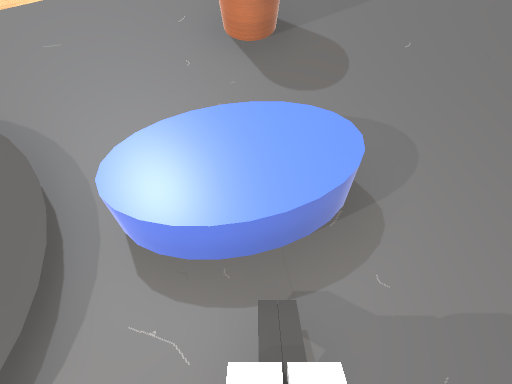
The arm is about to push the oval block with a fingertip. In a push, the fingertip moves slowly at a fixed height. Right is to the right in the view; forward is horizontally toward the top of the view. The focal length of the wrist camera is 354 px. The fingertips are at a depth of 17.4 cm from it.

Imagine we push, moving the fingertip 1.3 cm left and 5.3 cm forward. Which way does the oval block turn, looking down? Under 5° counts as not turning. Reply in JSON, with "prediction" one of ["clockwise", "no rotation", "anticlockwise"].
{"prediction": "no rotation"}

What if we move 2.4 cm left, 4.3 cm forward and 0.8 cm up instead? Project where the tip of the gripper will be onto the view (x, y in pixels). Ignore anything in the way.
[229, 226]

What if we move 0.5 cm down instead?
[277, 313]

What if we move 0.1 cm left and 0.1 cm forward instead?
[275, 308]

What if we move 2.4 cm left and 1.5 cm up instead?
[224, 302]

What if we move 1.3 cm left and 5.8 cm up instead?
[247, 268]
